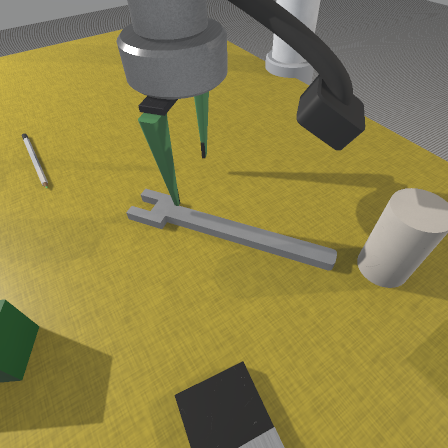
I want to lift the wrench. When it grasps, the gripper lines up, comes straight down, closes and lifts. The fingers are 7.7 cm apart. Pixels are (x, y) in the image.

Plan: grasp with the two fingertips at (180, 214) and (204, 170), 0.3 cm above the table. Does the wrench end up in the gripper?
No.
